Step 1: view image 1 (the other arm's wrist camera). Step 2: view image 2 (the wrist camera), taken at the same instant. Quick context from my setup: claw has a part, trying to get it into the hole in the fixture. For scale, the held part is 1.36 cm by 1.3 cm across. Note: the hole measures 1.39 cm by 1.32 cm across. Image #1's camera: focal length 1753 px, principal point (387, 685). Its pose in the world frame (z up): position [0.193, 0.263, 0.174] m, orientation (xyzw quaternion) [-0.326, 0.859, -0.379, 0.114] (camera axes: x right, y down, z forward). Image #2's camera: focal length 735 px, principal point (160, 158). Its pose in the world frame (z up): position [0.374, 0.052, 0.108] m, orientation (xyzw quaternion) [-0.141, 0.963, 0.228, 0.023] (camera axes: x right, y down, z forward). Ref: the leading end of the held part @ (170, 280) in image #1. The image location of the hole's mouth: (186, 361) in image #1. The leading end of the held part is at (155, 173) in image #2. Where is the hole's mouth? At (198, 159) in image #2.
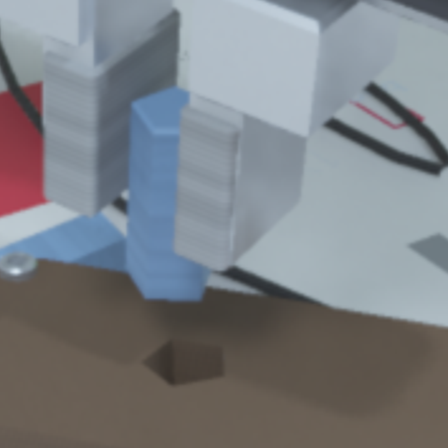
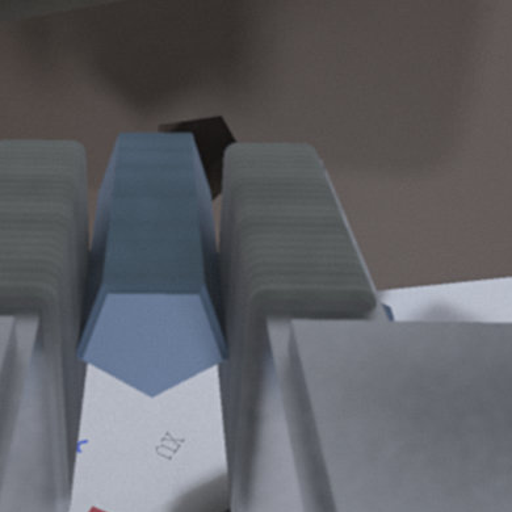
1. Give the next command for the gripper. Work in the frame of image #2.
Swing the part's tail end 6° to the left, pivoting on its tip. Twist it 13° anticlockwise, as seen from its tail end. Move the part 5.1 mm to the right and 2.7 mm further from the camera. Then guide it straight in.
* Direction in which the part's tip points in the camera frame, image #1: [-0.14, 0.66, 0.74]
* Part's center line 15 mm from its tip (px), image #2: (154, 243)
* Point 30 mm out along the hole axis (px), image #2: (179, 289)
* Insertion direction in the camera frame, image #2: [0.11, -0.43, 0.89]
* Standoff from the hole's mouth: 11.6 mm
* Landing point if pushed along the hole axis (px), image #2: (164, 134)
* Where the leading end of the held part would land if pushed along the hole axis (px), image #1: (172, 343)
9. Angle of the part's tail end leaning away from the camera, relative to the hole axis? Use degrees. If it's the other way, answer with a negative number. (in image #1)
-5
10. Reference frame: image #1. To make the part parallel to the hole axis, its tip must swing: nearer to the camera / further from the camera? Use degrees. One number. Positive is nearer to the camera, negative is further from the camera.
5
